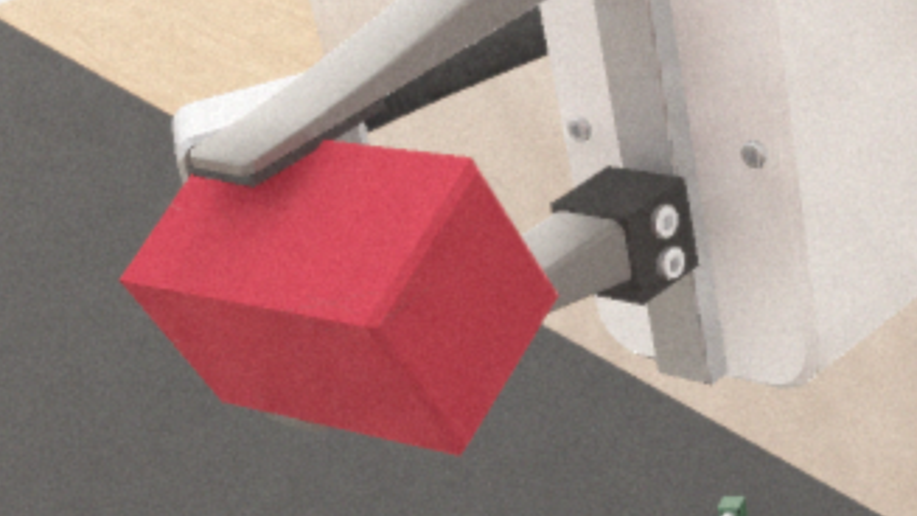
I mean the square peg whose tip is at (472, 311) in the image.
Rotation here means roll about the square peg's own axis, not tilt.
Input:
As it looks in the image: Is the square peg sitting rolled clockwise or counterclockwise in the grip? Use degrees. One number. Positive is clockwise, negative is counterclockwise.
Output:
-23.6
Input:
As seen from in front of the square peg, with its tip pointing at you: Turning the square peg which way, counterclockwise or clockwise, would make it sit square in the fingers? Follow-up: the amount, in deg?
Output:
23.6° clockwise
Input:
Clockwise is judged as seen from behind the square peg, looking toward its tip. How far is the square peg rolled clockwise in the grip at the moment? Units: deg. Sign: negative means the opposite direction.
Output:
23.6
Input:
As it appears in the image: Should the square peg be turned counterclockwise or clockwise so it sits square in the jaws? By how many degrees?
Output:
23.6° clockwise
